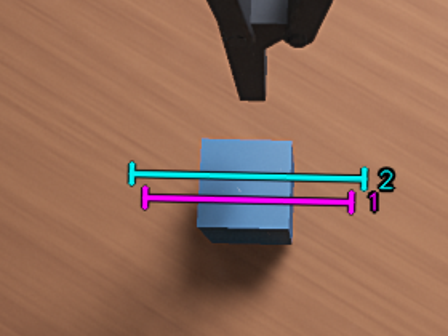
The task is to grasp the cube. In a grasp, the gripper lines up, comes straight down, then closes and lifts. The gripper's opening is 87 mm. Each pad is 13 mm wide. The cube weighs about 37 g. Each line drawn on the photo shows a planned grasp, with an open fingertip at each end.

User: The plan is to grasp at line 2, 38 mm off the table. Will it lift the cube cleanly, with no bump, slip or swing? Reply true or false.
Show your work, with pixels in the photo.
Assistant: Open fingertips: (131, 173) and (364, 178)
Way in: clear.
Between the pads: nothing. They close 4 mm short of it.
Answer: false
